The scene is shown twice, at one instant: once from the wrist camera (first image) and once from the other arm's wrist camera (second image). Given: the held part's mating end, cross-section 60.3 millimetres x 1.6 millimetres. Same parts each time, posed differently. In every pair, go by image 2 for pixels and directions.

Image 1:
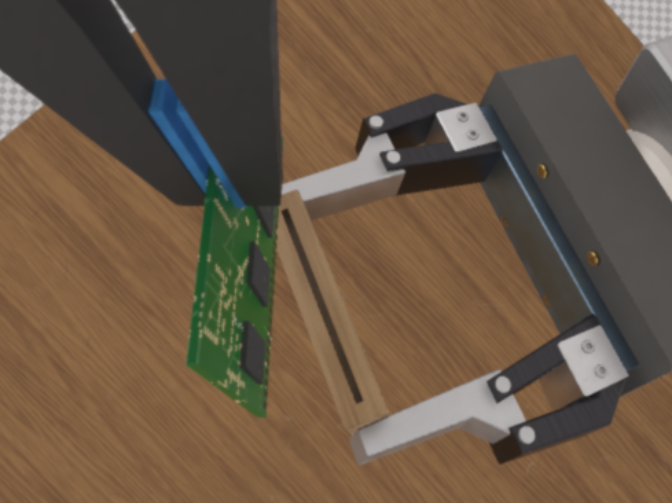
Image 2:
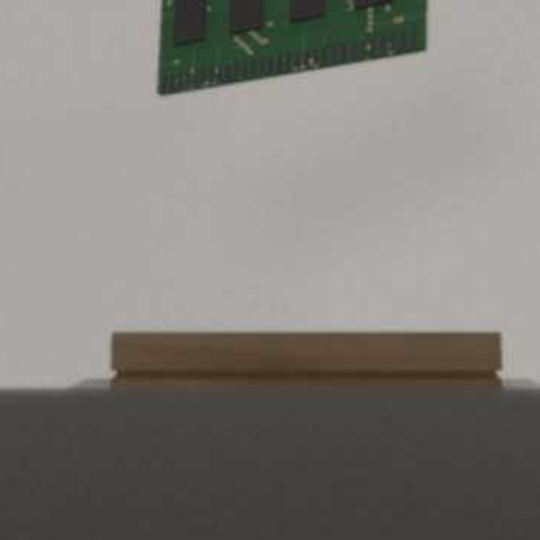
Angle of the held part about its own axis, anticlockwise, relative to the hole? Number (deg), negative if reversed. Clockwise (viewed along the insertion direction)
-22
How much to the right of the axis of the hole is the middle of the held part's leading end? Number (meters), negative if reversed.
-0.005
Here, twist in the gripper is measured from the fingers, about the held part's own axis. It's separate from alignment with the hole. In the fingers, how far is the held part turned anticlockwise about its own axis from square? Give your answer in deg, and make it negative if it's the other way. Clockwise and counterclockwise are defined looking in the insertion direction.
2

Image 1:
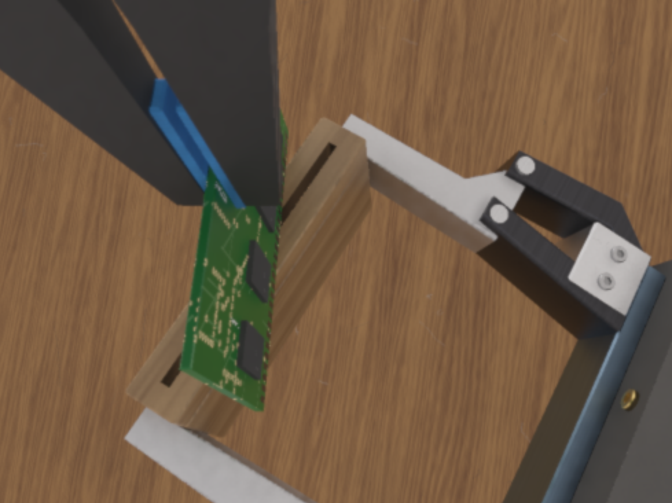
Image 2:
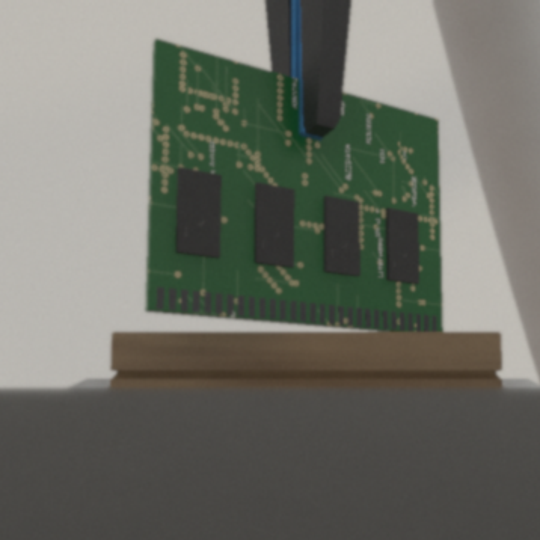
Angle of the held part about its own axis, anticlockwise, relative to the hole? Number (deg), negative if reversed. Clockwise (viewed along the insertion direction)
29
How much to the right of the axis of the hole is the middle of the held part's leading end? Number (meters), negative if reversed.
0.001
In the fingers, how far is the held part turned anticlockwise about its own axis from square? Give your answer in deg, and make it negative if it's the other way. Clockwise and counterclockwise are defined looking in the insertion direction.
0

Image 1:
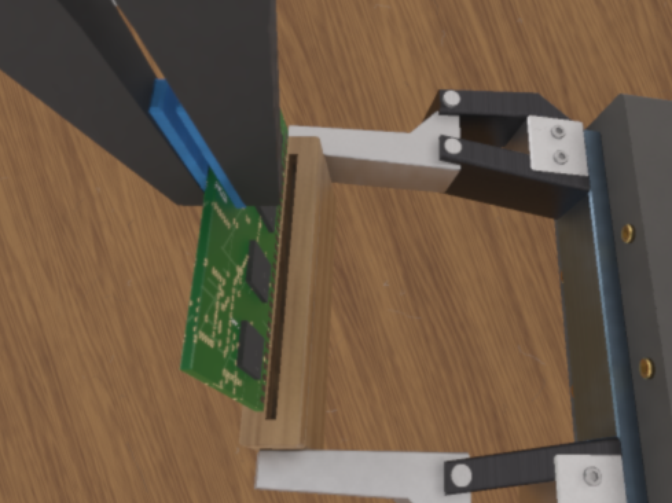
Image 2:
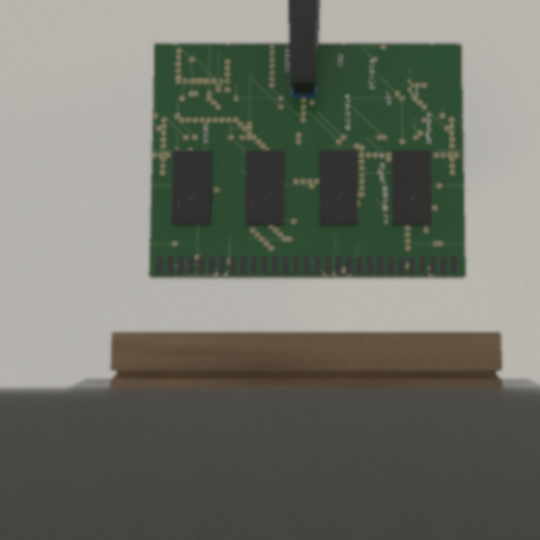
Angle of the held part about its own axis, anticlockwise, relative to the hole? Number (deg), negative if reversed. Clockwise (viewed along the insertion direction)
0
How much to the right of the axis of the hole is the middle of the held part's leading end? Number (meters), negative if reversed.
0.000
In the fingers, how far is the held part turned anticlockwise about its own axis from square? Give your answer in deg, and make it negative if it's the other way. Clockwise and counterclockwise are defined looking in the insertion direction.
0
